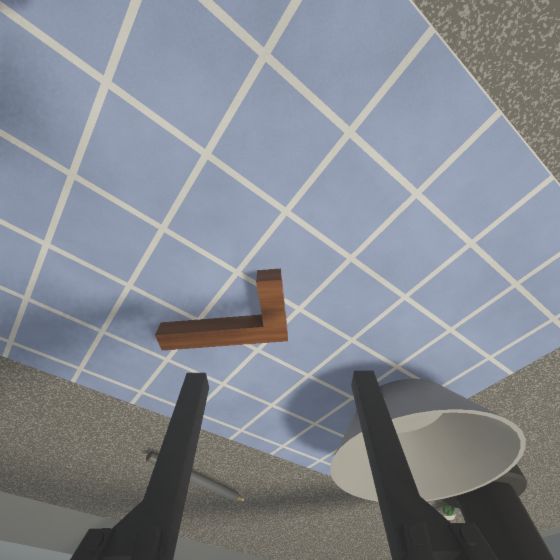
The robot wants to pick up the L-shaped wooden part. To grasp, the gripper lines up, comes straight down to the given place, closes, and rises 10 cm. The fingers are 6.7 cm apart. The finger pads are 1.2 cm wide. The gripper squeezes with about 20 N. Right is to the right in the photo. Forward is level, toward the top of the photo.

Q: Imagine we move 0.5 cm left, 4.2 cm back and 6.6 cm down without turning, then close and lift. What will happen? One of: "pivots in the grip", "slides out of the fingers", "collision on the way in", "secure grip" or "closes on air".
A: collision on the way in

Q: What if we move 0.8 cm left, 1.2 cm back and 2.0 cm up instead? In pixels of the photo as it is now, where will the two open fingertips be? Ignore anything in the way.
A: [185, 437] and [340, 434]

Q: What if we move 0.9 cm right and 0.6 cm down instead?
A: [229, 369] and [368, 367]

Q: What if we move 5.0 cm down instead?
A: [223, 310] and [335, 308]

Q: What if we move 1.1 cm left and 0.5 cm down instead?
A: [186, 371] and [326, 369]
